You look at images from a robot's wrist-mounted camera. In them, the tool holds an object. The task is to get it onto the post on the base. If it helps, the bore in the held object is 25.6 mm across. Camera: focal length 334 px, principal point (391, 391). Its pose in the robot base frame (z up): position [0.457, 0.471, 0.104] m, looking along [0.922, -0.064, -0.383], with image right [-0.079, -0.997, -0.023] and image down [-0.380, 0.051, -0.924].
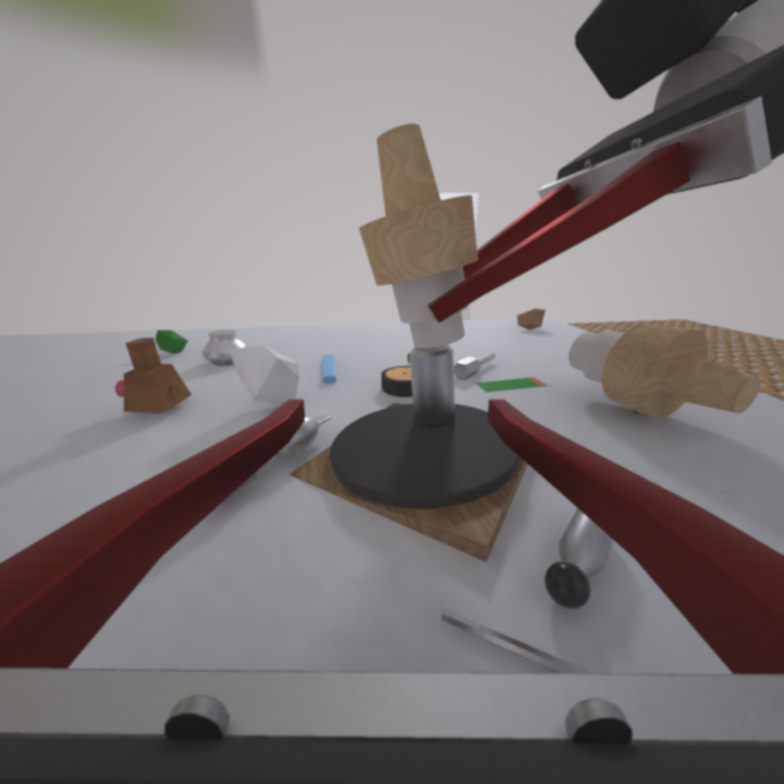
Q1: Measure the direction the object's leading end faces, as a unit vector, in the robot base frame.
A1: [-0.02, -0.22, -0.98]

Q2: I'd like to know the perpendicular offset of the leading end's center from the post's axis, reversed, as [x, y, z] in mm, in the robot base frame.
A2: [-3.1, 5.3, -0.2]

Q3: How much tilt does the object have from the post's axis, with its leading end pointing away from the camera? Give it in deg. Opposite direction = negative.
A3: 3

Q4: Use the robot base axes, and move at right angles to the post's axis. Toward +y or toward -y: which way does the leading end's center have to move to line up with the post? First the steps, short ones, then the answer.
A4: Move to the right ≈ -4.7 mm, along [-0.19, -0.98, 0.07]
Move further from the camera ≈ -4.0 mm, along [0.98, -0.19, -0.03]
y: -4.7 × -0.98 + -4.0 × -0.19 = 5.4 mm
So: +y

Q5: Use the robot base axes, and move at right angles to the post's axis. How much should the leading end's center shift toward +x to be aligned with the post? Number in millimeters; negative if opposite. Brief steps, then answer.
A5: Move to the right ≈ -4.7 mm, along [-0.19, -0.98, 0.07]
Move further from the camera ≈ -4.0 mm, along [0.98, -0.19, -0.03]
x: -4.7 × -0.19 + -4.0 × 0.98 = -3.0 mm
So: -3.0

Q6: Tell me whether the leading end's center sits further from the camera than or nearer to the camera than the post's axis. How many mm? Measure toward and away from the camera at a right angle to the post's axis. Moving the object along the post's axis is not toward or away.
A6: Hard to tell from this view: somewhere between 2.0 mm further and 13.0 mm further. A closer look or another angle would help.

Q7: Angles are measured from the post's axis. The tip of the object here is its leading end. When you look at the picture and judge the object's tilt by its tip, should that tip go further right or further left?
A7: The tip should go further left.

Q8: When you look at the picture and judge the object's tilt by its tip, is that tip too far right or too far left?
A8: The tip is too far right.
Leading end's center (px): (439, 339)
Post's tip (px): (431, 347)
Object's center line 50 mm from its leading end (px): (420, 246)
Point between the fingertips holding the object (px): (425, 307)
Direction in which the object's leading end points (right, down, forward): [0.24, 0.90, 0.37]
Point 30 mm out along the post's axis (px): (428, 292)
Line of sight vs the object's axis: 75°
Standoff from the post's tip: 3.4 mm
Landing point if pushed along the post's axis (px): (439, 345)
